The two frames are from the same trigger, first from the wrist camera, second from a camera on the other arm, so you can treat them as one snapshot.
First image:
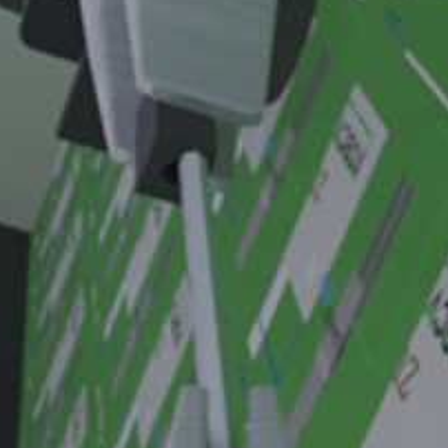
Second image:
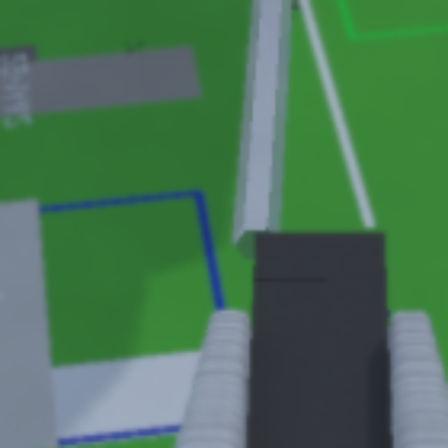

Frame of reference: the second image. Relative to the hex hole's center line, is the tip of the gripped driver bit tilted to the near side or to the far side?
Near side
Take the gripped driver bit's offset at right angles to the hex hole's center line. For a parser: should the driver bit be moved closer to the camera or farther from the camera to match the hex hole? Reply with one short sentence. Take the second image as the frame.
It should be moved closer to the camera.
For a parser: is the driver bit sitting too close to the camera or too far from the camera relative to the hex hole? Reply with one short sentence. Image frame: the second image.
It is too far from the camera.
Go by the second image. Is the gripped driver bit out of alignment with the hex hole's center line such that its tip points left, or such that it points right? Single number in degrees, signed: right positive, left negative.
-0.9
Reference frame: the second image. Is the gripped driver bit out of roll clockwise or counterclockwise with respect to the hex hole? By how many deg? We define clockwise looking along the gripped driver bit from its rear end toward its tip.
1.2° counterclockwise
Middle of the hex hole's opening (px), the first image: (175,173)
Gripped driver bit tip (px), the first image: (192,161)
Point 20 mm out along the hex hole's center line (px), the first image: (177,252)
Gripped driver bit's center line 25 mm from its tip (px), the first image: (203,269)
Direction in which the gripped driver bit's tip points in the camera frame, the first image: [-0.04, -0.53, 0.85]
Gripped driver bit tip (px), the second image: (255,244)
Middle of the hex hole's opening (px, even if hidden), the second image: (319,279)
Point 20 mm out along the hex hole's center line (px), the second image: (320,117)
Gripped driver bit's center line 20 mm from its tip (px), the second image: (265,98)
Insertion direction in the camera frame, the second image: [-0.01, 0.56, -0.83]
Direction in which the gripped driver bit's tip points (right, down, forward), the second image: [-0.03, 0.53, -0.85]
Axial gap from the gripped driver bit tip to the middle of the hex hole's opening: 4.7 mm
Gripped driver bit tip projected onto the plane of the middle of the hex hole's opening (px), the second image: (253,285)
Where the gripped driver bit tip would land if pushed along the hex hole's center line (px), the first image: (192,145)
